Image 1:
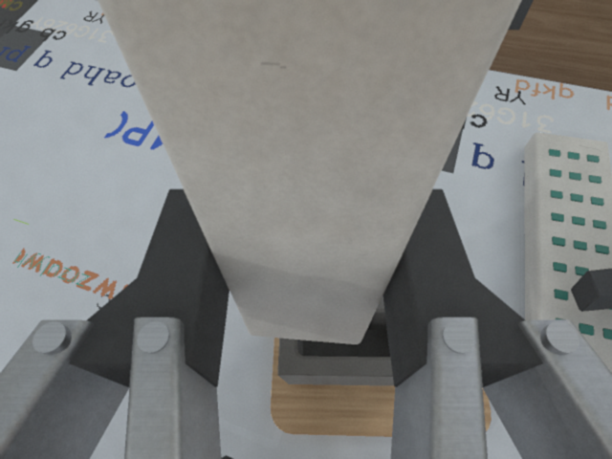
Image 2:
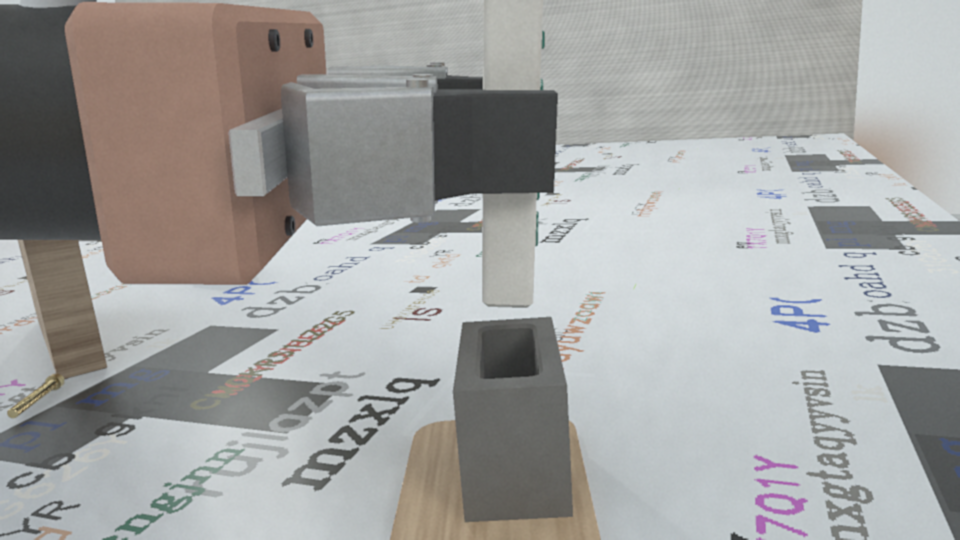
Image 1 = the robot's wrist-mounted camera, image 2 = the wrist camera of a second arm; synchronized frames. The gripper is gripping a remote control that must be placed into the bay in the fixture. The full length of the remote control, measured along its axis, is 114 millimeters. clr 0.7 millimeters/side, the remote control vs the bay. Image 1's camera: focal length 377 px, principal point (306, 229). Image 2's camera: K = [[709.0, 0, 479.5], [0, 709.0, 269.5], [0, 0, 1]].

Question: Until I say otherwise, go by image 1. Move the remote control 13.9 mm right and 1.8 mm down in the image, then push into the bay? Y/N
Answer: No. Tilt the remote control's back end 3° left and 5° down in the image, pivoting on its tip. Turn it 3° counterclockwise, as seen from its back end. Then make that move, and slide it straight in.

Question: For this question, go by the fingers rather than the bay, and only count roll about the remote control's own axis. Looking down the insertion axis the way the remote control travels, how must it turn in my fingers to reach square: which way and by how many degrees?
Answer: Counterclockwise, 5 degrees

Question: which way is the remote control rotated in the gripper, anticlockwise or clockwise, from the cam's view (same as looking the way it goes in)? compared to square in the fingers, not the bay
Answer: clockwise

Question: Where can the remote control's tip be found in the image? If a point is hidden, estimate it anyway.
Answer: (305, 319)

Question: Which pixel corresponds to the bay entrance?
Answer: (350, 333)

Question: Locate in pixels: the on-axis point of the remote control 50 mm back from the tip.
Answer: (305, 237)

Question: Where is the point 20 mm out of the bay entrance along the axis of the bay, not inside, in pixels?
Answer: (353, 318)

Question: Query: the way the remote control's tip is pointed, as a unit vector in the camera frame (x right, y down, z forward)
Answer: [0.00, 0.52, 0.85]

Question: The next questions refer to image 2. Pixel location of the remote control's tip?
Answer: (509, 286)

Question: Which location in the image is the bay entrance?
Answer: (508, 348)

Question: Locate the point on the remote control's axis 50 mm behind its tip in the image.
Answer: (513, 101)

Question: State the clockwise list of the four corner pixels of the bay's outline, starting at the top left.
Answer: (481, 327), (532, 324), (539, 374), (478, 378)

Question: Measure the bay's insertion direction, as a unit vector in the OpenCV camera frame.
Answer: [0.07, 0.96, 0.26]

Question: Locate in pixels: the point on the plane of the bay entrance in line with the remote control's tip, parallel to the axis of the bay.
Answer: (512, 329)

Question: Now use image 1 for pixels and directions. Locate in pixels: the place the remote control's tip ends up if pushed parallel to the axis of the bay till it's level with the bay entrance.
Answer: (308, 328)

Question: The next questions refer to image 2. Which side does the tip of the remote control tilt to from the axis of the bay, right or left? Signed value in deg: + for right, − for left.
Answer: -5

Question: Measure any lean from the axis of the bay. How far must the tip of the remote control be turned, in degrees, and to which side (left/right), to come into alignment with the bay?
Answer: 5 degrees, right
